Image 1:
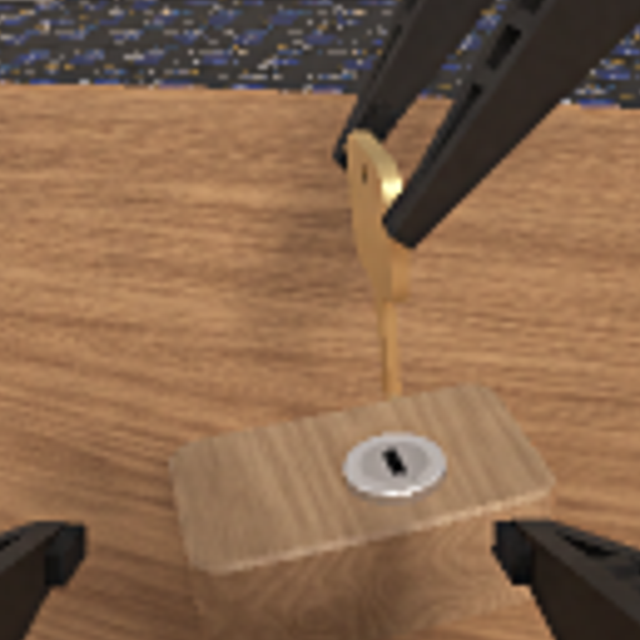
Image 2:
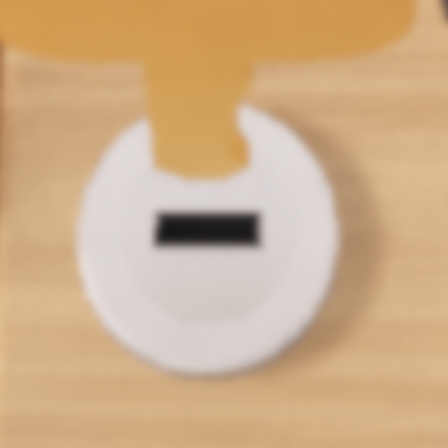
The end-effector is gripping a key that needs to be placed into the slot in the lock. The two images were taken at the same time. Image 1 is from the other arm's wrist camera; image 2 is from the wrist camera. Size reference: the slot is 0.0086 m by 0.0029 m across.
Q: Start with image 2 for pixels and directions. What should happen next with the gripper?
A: It's lined up and straight, so slide it straight in.
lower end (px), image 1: (390, 396)
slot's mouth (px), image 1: (394, 461)
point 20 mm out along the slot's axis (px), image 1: (388, 377)
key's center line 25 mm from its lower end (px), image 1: (382, 282)
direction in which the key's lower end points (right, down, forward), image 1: [0.10, 0.91, 0.41]
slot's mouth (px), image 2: (208, 229)
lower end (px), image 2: (207, 166)
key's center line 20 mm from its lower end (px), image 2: (204, 66)
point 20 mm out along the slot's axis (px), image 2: (205, 142)
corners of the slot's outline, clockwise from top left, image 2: (153, 210), (262, 209), (263, 248), (153, 249)
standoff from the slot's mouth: 0.0156 m
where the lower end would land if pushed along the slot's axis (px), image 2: (209, 233)
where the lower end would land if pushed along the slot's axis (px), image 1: (395, 461)
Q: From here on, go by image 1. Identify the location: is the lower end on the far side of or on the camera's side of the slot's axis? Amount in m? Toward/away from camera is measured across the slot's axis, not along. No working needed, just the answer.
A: 0.0001 m to the far side
